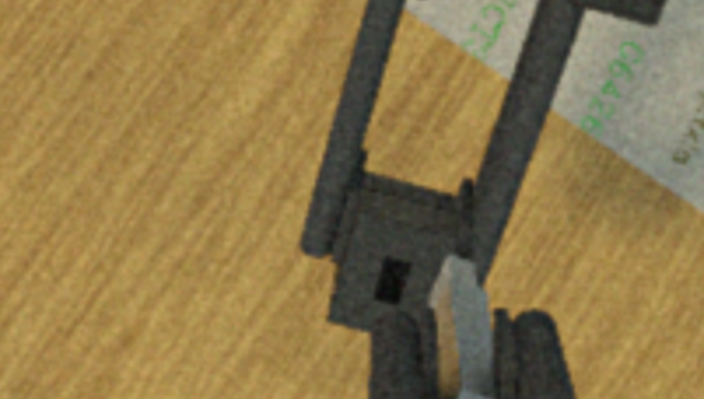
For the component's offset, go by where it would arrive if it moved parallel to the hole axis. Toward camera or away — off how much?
12 mm toward the camera.
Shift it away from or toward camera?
Away
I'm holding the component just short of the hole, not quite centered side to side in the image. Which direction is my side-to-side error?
Rightward.
